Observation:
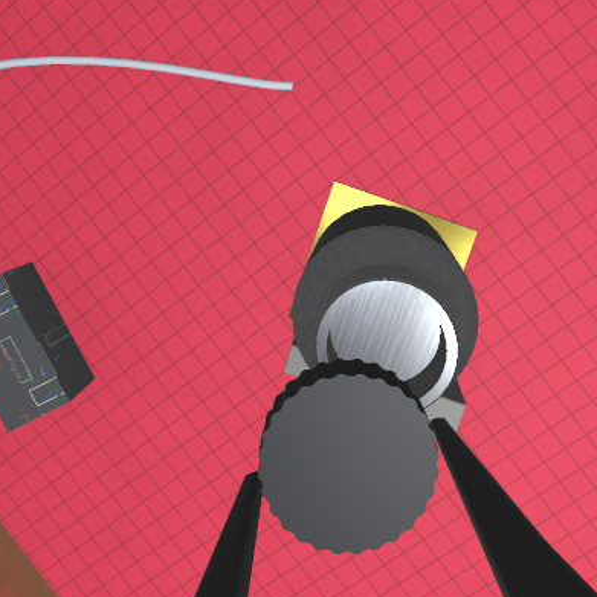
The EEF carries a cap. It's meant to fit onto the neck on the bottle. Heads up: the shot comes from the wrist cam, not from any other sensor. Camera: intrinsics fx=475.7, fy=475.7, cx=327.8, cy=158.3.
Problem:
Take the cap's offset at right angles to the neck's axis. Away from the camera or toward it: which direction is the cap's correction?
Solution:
Toward the camera.
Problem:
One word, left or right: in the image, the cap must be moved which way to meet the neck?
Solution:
right
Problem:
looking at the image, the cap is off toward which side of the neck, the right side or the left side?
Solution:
the left side
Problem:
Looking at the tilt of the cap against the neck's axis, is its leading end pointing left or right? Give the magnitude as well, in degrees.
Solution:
7 degrees left
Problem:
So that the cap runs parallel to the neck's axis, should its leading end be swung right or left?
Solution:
right
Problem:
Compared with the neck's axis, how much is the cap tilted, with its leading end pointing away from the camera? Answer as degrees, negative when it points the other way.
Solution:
3
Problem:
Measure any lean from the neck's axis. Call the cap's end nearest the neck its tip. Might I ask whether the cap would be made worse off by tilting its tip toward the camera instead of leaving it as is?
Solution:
No
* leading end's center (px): (346, 442)
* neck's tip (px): (386, 349)
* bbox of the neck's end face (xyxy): [316, 280, 457, 416]
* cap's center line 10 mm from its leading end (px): (348, 460)
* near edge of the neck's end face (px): (386, 280)
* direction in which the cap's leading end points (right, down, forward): [-0.03, -0.01, 1.00]
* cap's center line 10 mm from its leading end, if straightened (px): (345, 462)
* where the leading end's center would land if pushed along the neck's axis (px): (347, 424)
